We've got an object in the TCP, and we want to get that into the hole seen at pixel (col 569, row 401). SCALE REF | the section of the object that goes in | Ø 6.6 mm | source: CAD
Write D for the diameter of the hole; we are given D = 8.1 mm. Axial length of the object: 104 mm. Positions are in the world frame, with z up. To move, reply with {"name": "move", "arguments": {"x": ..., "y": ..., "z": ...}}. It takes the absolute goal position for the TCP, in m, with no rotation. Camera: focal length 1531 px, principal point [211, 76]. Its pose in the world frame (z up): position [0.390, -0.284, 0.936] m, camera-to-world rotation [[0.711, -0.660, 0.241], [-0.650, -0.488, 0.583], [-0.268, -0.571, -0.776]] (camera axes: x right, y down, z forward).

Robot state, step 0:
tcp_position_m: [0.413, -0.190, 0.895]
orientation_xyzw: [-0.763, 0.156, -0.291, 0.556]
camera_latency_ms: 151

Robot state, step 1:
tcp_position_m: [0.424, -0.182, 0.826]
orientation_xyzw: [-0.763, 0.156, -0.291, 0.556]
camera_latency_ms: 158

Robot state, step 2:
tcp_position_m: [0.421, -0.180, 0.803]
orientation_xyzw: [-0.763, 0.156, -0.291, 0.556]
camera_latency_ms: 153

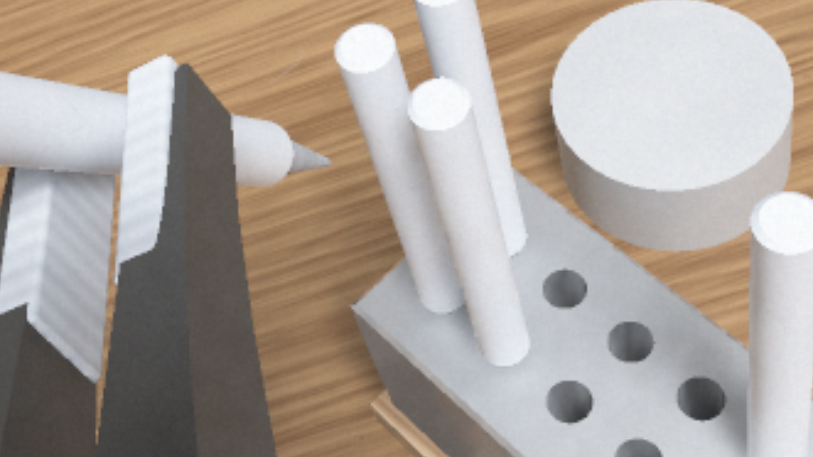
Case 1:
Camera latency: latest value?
153 ms
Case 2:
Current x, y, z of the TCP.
[0.421, -0.180, 0.803]
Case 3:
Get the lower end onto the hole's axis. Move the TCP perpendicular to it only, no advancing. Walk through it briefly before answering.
Now at [0.421, -0.180, 0.803]
Move by [0.012, -0.029, 0.000]
x: 0.421 + 0.012 = 0.433
y: -0.180 - 0.029 = -0.209
z: 0.803 + 0.000 = 0.803
So: {"name": "move", "arguments": {"x": 0.433, "y": -0.209, "z": 0.803}}
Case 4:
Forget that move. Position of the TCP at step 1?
[0.424, -0.182, 0.826]
